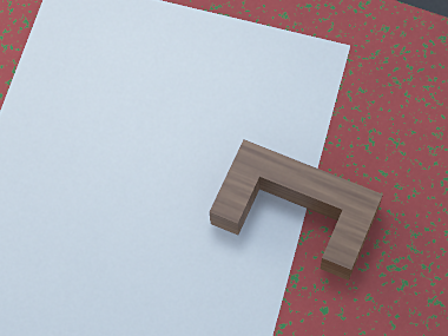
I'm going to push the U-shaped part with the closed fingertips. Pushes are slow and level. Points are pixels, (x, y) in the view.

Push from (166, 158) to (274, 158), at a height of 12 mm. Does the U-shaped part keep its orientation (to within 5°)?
No.
